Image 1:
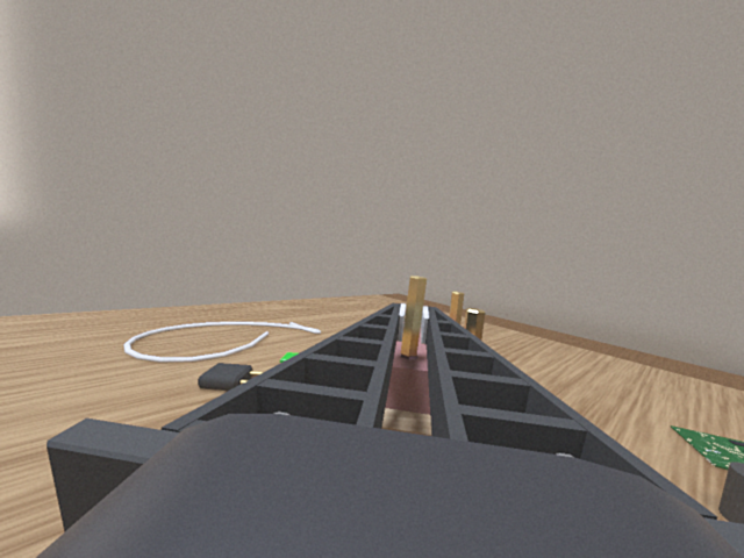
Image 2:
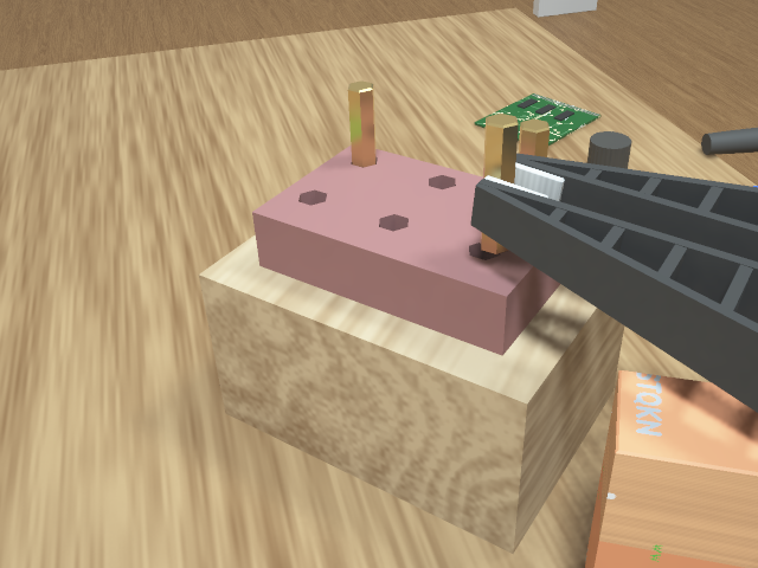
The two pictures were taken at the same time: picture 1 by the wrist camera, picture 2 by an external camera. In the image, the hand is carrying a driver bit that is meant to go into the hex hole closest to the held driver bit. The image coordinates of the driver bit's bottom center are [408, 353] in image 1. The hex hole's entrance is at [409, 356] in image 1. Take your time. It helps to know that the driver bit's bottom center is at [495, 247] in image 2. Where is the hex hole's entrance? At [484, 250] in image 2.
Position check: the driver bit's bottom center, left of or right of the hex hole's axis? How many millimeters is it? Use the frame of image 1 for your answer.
0.6 mm left
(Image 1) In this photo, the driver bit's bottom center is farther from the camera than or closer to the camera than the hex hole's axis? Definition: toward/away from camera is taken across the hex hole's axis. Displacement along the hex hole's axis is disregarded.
Closer
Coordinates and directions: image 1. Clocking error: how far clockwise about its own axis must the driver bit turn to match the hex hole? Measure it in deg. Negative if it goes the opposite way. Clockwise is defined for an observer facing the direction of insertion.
1
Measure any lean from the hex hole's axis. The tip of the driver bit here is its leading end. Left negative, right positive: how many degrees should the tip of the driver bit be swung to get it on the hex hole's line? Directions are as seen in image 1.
2°
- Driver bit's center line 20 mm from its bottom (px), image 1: [413, 315]
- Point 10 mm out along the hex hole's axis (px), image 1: [411, 337]
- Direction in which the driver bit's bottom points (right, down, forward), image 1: [-0.11, 0.99, 0.11]
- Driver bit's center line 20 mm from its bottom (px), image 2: [498, 185]
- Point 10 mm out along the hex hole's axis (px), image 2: [485, 221]
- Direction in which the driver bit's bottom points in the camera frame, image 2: [0.03, 0.84, 0.55]
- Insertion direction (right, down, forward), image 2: [0.03, 0.81, 0.58]
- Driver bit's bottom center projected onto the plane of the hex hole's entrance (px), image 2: [494, 254]
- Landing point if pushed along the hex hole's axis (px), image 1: [408, 358]
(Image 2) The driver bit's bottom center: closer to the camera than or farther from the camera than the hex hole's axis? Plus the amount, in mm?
2.0 mm closer
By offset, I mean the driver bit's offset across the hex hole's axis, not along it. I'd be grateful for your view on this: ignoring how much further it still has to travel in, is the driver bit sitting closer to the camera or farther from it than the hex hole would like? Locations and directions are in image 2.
closer
